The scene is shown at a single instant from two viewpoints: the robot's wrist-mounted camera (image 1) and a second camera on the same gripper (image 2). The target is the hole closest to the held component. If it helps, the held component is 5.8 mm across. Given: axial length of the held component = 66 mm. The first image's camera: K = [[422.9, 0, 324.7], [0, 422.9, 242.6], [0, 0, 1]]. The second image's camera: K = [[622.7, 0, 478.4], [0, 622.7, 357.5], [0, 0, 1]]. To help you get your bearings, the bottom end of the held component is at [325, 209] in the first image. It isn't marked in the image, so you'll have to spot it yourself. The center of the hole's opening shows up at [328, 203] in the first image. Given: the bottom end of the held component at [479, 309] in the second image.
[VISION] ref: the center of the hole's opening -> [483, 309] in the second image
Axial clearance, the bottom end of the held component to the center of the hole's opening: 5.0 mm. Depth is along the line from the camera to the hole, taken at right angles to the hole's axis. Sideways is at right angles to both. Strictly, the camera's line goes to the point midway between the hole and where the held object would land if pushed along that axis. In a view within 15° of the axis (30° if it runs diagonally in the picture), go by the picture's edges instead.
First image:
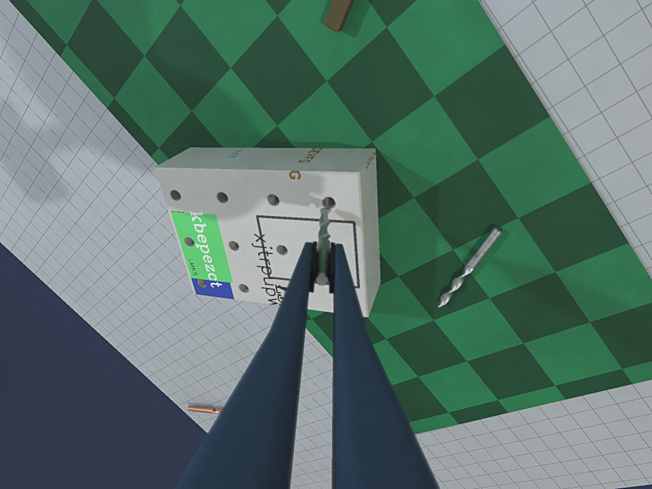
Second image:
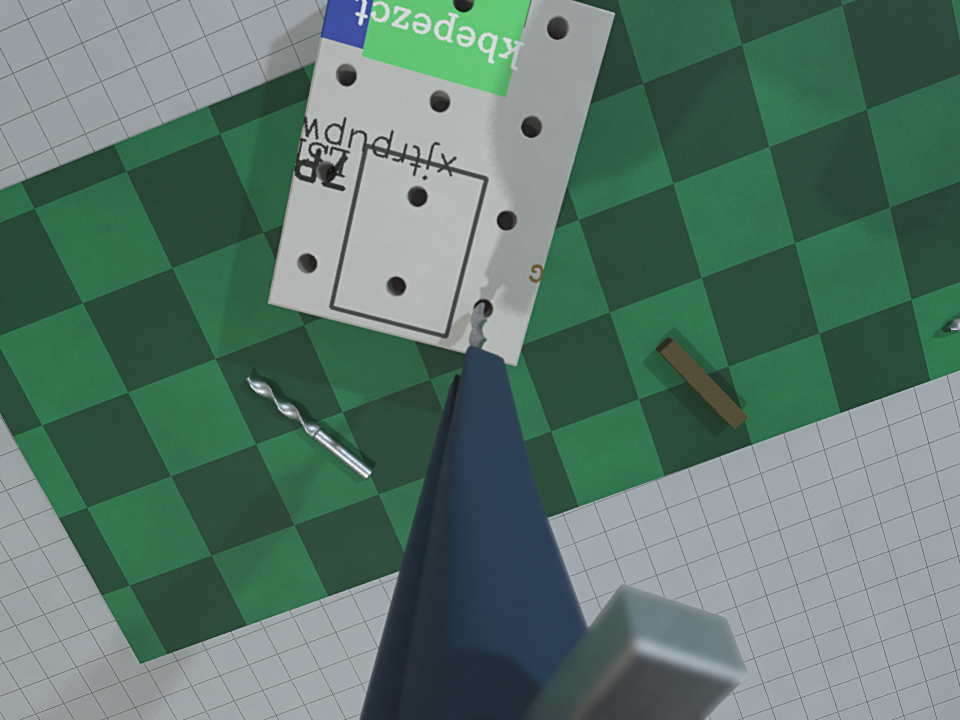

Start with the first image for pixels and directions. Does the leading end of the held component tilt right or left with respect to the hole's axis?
Left
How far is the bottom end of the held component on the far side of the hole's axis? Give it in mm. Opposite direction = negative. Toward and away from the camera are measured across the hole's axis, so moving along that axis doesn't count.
+1
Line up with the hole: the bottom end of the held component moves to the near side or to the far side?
Near side
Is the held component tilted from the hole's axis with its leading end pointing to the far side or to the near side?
Far side
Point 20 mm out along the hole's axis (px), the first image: [316, 220]
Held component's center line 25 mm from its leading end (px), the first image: [324, 231]
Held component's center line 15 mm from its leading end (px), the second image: [478, 327]
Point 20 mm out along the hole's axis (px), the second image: [485, 316]
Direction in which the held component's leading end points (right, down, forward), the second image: [0.02, -0.47, 0.88]
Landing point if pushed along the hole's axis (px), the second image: [479, 307]
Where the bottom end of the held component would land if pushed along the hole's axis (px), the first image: [328, 205]
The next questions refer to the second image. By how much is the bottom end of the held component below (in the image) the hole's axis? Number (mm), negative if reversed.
-1
